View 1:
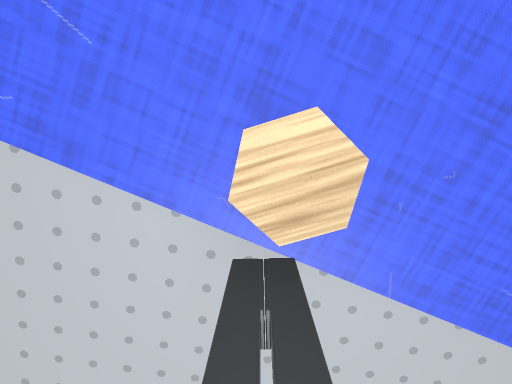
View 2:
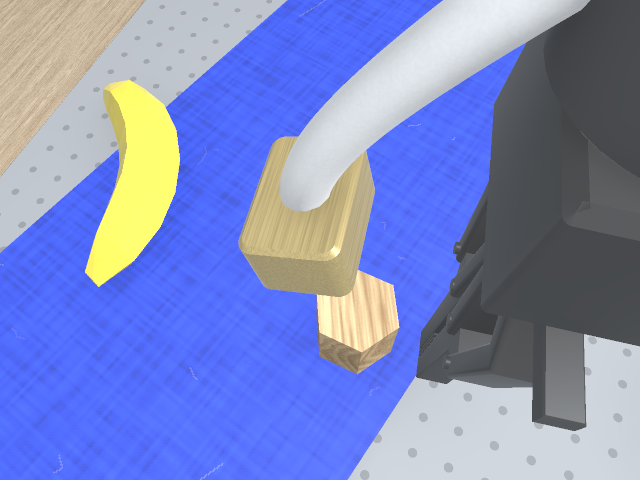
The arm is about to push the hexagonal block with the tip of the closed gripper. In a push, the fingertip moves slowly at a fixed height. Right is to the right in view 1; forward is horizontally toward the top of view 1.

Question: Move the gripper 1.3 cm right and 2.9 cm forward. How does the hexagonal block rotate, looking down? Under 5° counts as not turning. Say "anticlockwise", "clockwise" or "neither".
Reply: anticlockwise

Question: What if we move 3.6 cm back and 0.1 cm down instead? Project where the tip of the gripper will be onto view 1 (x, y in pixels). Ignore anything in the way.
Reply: (263, 359)

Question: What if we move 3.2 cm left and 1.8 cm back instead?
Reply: (175, 319)

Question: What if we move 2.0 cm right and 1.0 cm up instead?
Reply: (330, 293)

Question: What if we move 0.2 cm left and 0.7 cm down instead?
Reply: (259, 265)

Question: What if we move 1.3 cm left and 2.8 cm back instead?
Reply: (229, 342)
